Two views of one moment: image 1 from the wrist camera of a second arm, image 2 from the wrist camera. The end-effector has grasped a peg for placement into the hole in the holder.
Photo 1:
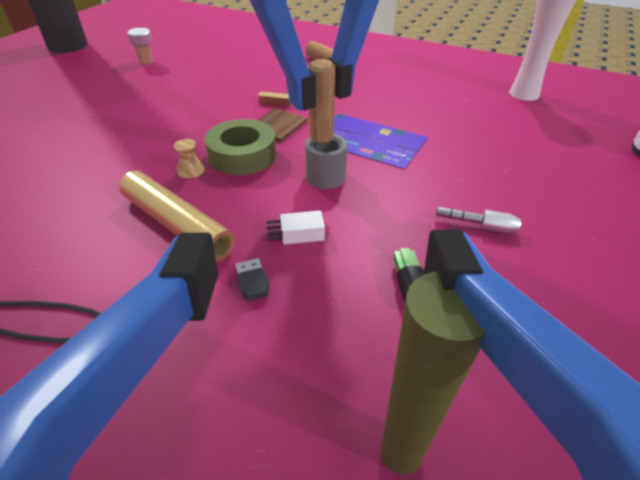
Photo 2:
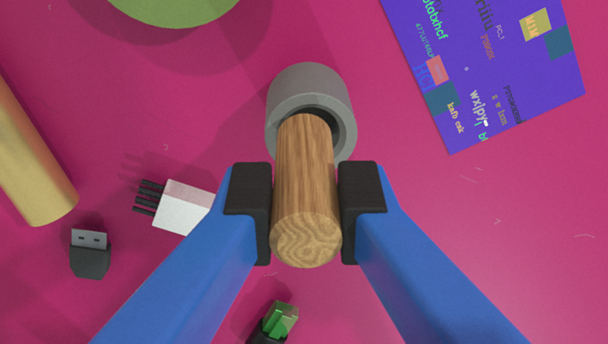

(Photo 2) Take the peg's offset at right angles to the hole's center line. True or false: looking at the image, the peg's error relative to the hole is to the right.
False
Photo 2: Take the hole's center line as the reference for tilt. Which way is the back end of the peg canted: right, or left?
It's canted left.
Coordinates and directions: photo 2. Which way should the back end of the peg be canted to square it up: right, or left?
It should be canted right.
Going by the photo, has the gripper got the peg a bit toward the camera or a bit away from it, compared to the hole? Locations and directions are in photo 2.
A bit toward the camera, 2.7 mm.
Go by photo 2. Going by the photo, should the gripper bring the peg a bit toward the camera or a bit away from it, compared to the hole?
A bit away from the camera, 2.7 mm.
